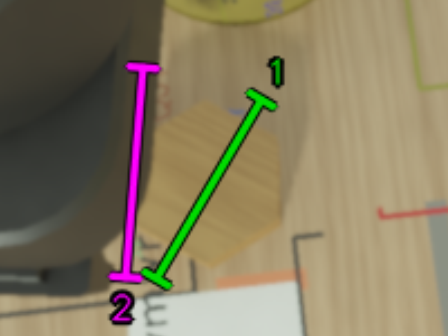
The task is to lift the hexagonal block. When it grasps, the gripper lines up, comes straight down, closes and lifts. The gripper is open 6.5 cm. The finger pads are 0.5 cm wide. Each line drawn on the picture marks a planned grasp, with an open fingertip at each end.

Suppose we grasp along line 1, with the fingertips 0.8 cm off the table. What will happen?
It's held firmly, and lifts cleanly.
